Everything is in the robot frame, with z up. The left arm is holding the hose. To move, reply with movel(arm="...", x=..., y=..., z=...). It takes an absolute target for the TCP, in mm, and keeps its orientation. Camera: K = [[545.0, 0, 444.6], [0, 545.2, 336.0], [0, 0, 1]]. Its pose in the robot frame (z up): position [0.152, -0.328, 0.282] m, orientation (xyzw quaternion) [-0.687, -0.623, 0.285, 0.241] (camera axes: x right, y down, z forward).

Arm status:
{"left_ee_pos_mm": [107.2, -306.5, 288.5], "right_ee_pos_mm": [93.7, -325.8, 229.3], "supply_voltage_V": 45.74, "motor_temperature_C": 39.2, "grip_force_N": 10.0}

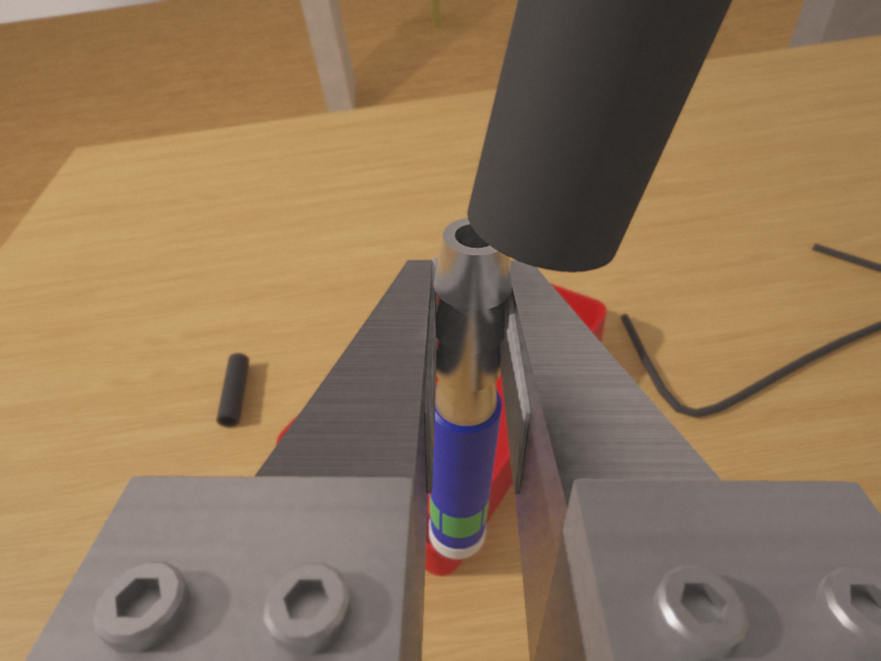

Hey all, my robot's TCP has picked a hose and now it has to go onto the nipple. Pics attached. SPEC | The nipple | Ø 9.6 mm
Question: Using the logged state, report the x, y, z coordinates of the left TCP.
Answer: [107.2, -306.5, 288.5]

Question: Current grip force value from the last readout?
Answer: 10.0 N

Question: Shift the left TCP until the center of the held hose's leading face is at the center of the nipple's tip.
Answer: movel(arm="left", x=98.3, y=-312.0, z=282.3)
